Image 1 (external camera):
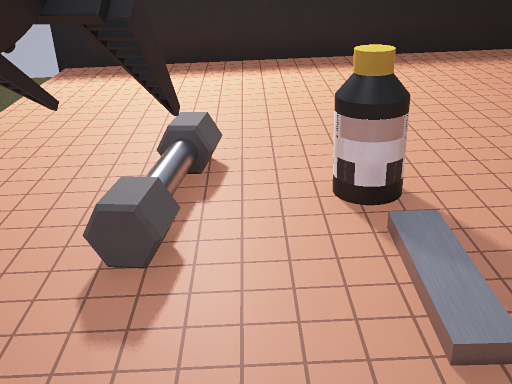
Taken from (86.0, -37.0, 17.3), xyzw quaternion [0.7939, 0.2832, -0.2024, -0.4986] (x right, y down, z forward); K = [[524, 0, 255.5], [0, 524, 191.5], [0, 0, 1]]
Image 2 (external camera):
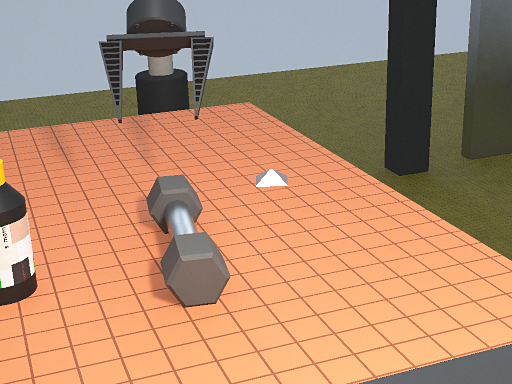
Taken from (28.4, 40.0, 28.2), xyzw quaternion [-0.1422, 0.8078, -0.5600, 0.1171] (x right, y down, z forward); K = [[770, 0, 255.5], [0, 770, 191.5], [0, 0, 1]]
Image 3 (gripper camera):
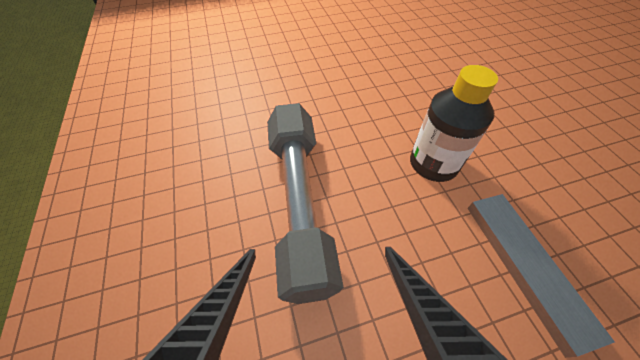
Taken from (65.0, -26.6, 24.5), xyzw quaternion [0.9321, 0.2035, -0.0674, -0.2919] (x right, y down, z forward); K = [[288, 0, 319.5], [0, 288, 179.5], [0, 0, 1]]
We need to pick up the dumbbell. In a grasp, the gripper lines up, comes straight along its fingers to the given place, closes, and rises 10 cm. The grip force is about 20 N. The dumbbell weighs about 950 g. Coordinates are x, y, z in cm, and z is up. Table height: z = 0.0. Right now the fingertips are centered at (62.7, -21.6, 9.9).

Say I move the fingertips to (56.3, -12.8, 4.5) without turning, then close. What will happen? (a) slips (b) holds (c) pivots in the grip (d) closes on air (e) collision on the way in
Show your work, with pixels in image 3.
Open fingertips: (259, 159) and (335, 158)
Their height above the table: 4.5 cm
Way in: clear.
Between the pads: nothing. They close 1.3 cm to the side of it.
Answer: d

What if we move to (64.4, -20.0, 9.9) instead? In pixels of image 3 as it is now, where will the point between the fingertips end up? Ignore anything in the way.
(361, 237)

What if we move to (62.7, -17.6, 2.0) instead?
(341, 244)

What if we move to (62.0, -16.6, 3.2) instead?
(339, 225)

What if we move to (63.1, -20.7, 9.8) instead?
(335, 240)

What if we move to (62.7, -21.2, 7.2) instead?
(323, 262)

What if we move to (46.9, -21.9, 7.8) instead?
(119, 177)

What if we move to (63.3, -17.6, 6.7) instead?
(354, 222)

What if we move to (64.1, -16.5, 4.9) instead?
(367, 224)
